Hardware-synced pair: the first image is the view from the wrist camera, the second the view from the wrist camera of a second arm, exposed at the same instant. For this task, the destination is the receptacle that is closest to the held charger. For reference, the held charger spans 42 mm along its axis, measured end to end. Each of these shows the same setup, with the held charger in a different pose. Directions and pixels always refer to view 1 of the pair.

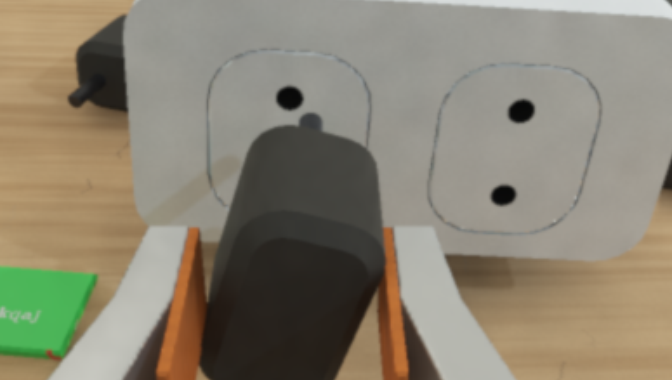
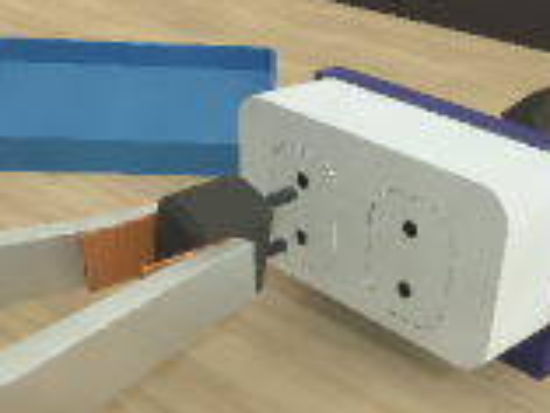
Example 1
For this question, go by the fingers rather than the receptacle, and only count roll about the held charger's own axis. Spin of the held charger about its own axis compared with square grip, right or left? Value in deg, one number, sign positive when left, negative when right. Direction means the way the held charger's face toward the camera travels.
-17
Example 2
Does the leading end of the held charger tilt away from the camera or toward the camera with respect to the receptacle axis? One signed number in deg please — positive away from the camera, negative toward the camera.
-2
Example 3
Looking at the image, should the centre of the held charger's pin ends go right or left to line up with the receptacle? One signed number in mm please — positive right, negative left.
-1.8
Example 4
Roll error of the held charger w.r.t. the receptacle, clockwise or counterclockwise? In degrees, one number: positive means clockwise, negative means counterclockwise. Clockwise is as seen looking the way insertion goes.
+14
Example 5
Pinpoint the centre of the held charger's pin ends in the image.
(295, 163)
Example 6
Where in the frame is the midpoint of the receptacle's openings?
(287, 142)
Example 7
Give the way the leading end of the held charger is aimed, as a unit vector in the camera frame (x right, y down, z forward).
[0.00, -0.56, 0.83]

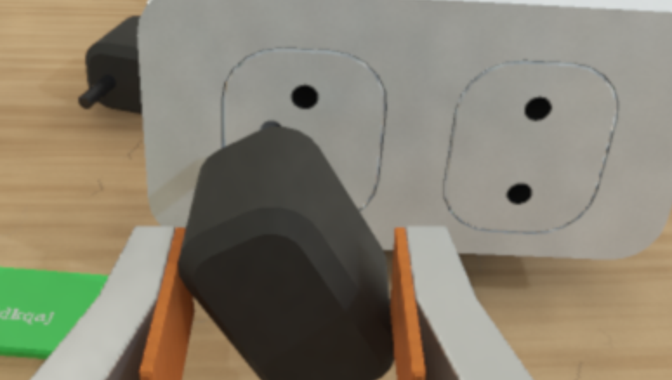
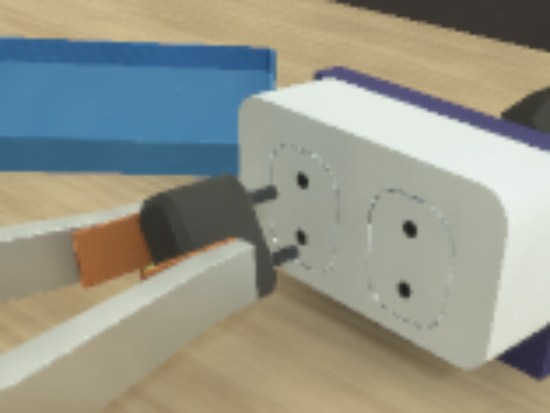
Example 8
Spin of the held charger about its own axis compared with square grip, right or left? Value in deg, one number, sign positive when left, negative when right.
+28
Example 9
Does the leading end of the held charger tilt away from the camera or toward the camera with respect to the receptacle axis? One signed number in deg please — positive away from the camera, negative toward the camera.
0
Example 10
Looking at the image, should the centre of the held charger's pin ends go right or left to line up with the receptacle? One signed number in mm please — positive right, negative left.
+0.7
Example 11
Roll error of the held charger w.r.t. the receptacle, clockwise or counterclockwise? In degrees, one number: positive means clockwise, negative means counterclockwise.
-32
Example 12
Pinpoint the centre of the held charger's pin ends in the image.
(297, 169)
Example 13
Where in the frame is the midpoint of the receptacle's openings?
(302, 141)
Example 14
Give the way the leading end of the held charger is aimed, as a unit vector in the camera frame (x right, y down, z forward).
[0.00, -0.53, 0.85]

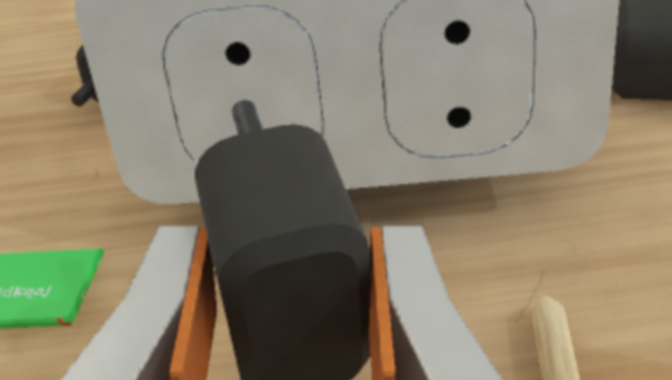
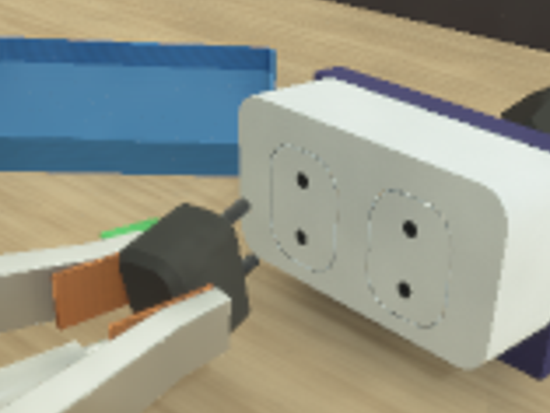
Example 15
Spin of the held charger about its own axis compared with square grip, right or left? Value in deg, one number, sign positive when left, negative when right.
+4
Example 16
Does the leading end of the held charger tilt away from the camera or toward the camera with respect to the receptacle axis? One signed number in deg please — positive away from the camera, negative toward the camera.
-6
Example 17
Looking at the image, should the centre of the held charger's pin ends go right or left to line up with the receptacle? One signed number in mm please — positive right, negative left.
-2.5
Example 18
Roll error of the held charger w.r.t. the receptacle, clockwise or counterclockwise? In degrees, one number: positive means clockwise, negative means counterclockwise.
+1
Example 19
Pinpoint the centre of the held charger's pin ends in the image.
(250, 149)
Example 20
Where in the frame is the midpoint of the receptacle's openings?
(245, 96)
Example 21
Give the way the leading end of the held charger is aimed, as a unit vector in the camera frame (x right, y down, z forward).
[-0.26, -0.64, 0.73]

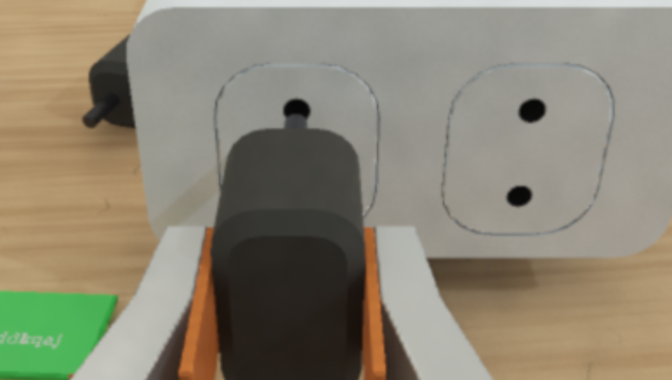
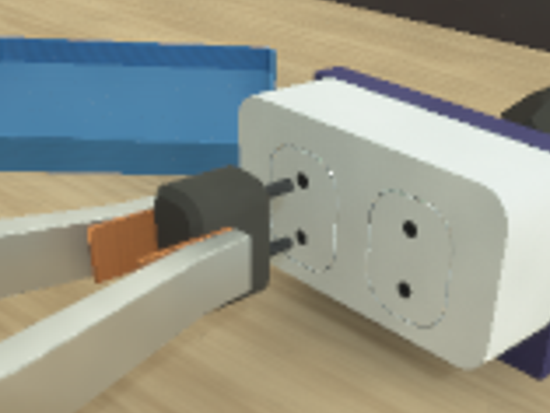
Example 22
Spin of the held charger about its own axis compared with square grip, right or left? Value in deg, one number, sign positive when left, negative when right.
0
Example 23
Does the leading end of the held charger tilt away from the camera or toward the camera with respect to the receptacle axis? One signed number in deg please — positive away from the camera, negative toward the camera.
0
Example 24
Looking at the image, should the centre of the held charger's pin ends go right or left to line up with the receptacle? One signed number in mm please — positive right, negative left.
0.0
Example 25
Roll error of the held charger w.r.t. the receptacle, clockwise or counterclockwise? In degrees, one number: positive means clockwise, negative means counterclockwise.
0
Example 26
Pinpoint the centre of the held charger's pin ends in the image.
(296, 168)
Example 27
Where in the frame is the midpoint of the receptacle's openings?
(297, 154)
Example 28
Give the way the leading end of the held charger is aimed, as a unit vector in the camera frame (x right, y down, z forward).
[0.00, -0.53, 0.85]

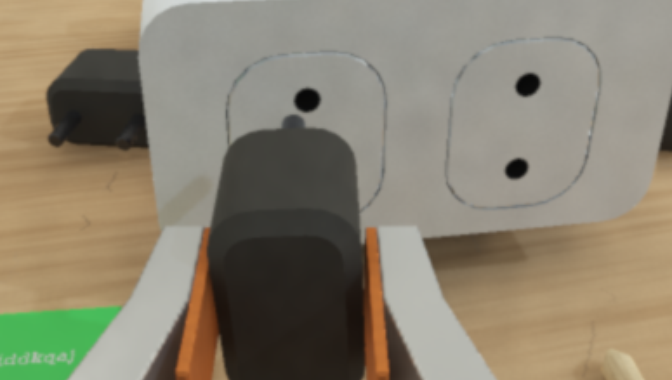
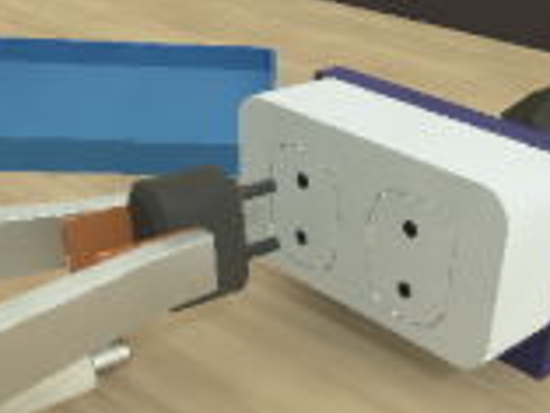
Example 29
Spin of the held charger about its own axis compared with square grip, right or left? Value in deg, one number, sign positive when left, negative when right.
+3
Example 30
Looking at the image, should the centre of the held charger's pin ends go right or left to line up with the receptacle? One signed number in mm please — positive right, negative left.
+3.2
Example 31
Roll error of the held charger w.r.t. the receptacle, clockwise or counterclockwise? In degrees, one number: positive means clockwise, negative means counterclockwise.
-3
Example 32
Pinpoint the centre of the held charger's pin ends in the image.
(297, 168)
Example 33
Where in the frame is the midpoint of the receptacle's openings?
(307, 144)
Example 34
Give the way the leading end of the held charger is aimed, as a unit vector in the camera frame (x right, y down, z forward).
[0.00, -0.53, 0.85]
